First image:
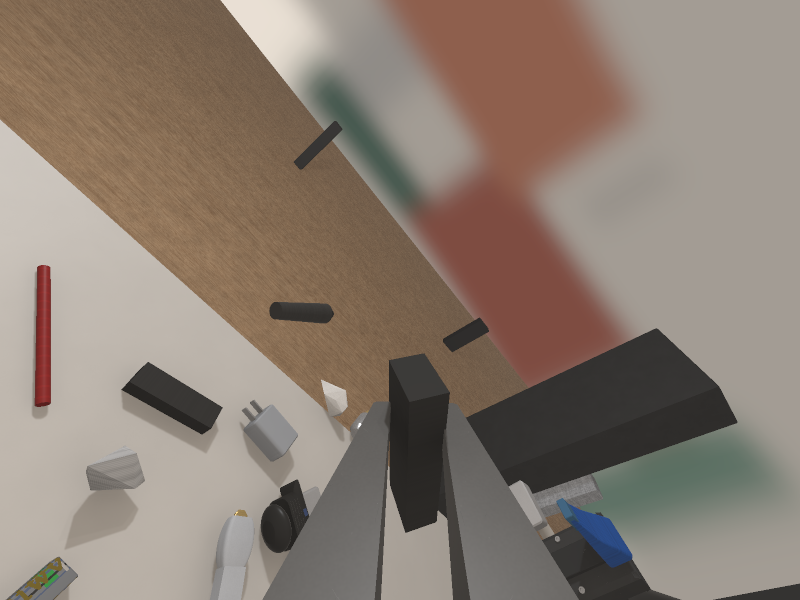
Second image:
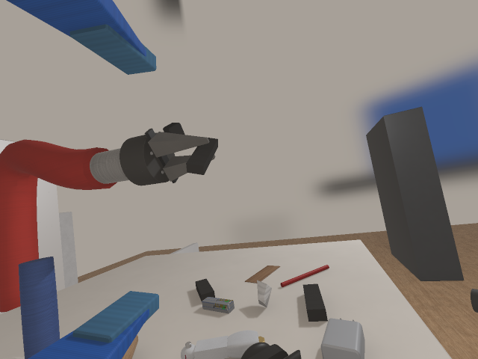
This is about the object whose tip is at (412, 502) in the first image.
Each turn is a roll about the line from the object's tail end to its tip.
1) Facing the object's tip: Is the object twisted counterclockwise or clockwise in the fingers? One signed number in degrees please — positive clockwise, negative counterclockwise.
20
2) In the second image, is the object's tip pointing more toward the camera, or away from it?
Toward
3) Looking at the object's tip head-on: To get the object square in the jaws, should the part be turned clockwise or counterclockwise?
Counterclockwise
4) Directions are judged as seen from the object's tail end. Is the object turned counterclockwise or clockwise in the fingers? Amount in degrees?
20° counterclockwise
